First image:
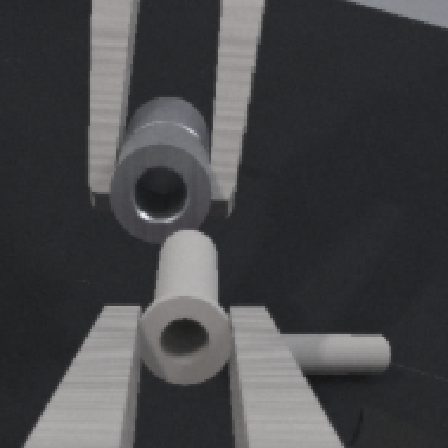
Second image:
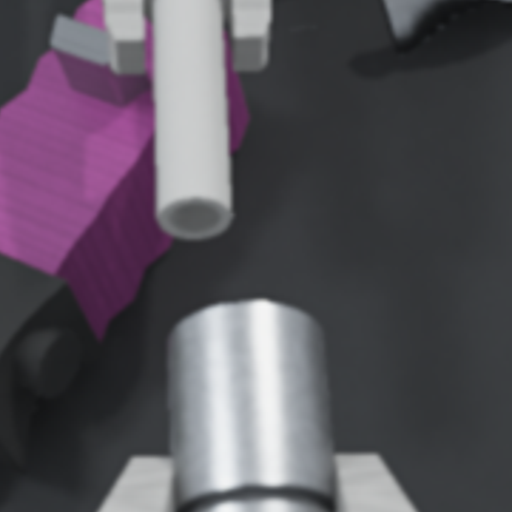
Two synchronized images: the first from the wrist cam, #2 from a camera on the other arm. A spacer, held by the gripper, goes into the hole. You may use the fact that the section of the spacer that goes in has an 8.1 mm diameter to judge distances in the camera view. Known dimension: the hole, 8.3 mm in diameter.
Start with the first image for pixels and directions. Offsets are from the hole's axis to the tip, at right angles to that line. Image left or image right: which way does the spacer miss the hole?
Image right

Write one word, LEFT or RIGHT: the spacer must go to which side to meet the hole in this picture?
LEFT

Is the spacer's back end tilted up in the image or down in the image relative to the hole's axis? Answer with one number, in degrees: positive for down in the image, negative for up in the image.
+0.9

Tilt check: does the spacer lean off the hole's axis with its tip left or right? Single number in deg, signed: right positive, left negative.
+0.5

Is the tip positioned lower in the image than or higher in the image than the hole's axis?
lower

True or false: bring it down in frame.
False

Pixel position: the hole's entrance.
(160,194)

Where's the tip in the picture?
(188,257)

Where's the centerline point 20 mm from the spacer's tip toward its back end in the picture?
(186,304)

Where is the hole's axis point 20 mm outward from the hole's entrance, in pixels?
(156,227)

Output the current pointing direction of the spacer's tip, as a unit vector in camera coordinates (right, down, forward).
[0.03, -0.33, 0.94]

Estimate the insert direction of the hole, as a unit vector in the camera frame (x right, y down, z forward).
[0.02, -0.32, 0.95]

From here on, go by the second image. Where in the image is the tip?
(194,218)

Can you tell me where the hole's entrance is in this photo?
(245,342)

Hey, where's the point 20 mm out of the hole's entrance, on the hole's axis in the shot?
(235,180)

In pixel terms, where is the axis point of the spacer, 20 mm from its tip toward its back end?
(189,76)

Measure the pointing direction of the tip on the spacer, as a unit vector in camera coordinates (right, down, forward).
[0.04, 0.91, -0.42]

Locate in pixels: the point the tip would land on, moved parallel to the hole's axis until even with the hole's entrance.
(201,365)

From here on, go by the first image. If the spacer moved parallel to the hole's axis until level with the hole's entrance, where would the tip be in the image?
(189,224)
